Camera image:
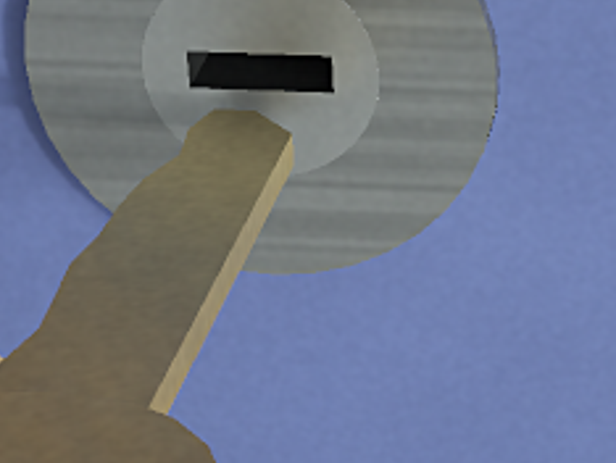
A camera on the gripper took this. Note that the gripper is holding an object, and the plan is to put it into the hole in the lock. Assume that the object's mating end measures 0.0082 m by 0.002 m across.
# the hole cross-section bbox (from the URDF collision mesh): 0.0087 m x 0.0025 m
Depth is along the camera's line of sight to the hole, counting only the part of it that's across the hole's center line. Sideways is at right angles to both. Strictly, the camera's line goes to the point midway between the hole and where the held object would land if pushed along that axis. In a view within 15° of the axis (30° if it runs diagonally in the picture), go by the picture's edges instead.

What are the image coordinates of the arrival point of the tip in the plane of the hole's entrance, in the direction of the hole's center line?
(241, 112)
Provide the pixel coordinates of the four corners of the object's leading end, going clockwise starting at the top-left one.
(214, 108), (255, 110), (257, 141), (216, 139)
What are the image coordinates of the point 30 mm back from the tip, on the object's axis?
(82, 386)
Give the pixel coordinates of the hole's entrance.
(260, 71)
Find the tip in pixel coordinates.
(235, 125)
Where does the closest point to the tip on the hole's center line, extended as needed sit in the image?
(254, 83)
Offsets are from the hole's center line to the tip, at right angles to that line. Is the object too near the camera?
No
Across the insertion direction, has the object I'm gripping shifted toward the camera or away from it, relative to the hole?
It has shifted away from the camera.
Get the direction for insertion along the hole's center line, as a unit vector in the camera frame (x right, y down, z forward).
[0.03, -0.43, 0.90]
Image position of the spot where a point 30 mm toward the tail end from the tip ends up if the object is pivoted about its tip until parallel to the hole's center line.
(95, 416)
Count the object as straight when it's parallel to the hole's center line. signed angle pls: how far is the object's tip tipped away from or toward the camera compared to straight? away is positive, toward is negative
+2°
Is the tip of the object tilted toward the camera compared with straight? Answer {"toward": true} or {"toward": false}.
{"toward": false}
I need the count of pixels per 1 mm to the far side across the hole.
14.7
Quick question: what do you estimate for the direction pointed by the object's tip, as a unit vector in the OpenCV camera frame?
[0.05, -0.38, 0.92]
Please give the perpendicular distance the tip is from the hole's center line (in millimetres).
3.1 mm
